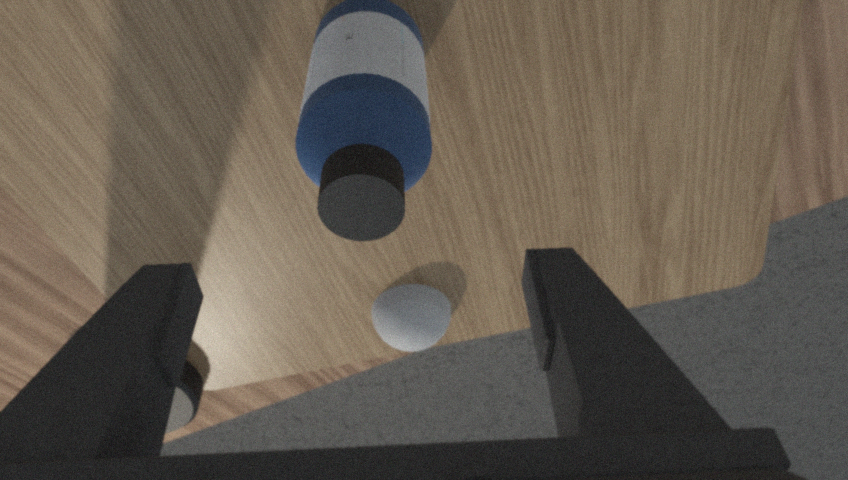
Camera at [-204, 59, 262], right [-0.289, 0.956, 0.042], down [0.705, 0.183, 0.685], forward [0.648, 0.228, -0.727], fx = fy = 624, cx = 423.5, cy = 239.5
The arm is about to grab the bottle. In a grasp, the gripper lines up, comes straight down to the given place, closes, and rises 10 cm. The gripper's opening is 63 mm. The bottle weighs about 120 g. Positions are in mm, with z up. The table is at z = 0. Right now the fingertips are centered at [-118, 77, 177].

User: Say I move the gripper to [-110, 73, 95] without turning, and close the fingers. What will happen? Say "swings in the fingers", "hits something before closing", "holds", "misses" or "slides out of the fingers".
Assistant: misses
